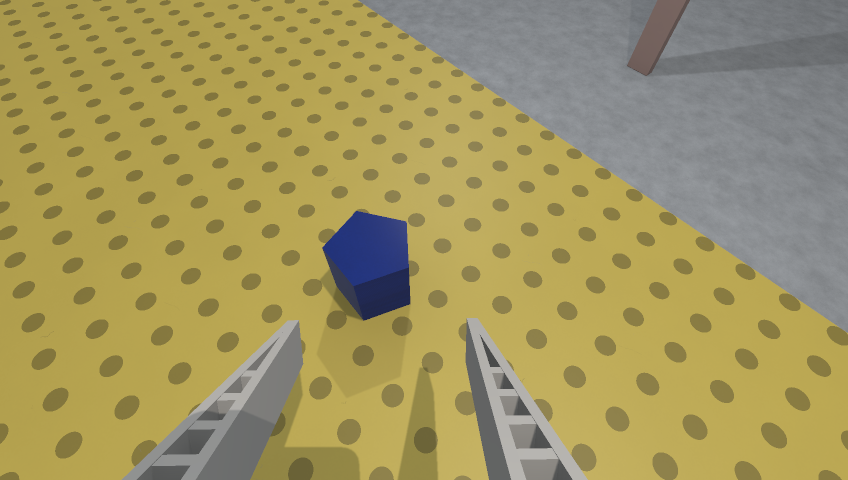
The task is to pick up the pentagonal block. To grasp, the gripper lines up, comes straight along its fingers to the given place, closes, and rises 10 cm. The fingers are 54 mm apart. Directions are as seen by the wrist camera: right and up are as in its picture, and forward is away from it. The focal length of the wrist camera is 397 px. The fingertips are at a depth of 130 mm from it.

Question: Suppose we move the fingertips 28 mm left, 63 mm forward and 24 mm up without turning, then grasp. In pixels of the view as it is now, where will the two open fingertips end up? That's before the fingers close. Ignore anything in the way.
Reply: (284, 259) and (395, 257)

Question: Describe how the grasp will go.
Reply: A finger hits the pentagonal block on the way in.

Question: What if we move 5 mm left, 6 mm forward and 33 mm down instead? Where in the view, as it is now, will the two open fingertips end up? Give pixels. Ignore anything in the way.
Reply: (293, 435) and (450, 432)

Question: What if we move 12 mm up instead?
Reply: (301, 305) and (466, 303)

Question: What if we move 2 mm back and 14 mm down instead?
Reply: (299, 387) and (466, 384)

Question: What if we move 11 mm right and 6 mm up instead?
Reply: (336, 324) and (500, 322)

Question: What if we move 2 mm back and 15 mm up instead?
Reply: (298, 297) and (466, 296)

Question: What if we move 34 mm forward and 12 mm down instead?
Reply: (327, 350) and (458, 348)

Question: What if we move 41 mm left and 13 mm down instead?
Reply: (175, 382) and (341, 380)

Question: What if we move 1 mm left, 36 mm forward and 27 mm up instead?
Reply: (325, 255) and (454, 254)
